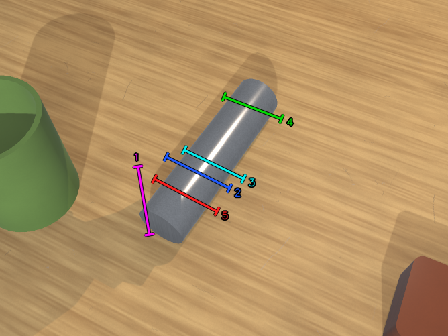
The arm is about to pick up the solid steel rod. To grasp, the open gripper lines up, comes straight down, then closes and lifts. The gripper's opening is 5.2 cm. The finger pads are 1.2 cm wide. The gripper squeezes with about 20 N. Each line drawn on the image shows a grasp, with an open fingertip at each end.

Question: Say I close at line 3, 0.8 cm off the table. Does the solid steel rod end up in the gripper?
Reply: Yes.
